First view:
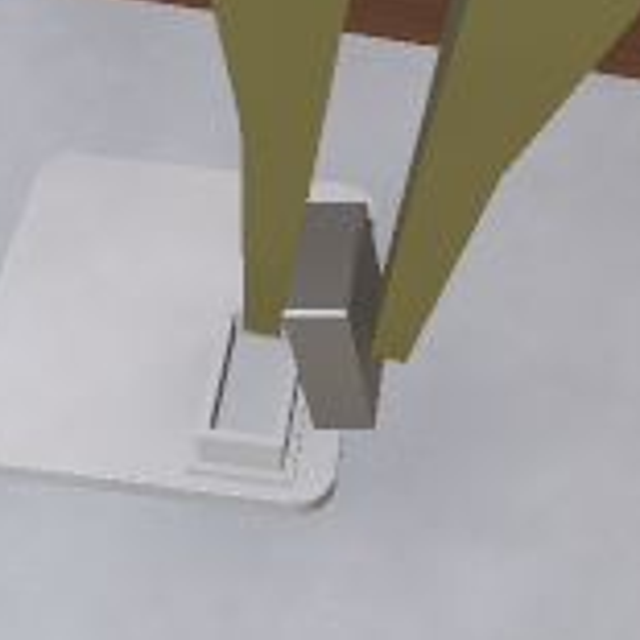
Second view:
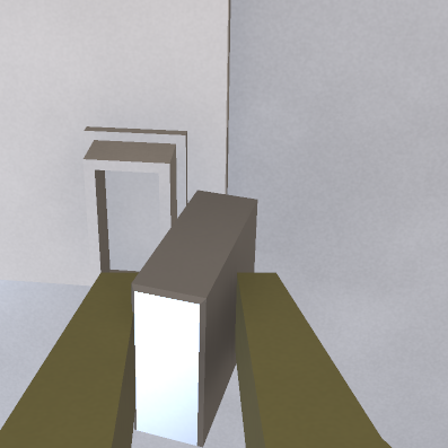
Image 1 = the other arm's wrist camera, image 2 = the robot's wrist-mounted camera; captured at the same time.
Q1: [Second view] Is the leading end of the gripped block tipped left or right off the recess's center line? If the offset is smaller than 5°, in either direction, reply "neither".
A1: right
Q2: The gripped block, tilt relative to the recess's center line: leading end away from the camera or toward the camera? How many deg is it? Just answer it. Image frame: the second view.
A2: 0°
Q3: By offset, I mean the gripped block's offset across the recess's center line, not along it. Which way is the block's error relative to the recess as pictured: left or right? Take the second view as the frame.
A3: Right
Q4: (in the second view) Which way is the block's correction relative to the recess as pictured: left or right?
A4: Left
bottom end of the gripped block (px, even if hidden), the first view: (353, 374)
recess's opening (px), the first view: (253, 371)
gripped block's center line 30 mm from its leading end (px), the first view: (329, 270)
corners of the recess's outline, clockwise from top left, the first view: (234, 311), (295, 318), (274, 436), (209, 427)
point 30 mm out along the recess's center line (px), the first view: (251, 276)
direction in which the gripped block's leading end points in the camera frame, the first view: [0.17, 0.71, 0.68]
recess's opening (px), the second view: (129, 234)
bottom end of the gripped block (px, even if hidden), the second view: (226, 256)
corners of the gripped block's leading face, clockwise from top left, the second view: (202, 192), (254, 200), (249, 318), (200, 308)
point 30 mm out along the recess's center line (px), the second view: (93, 332)
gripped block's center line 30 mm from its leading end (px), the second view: (175, 353)
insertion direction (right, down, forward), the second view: [0.12, -0.38, 0.92]
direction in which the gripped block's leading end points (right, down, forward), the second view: [0.31, -0.33, 0.89]
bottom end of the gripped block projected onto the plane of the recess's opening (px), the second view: (227, 244)
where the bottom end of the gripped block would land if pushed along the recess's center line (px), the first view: (352, 387)
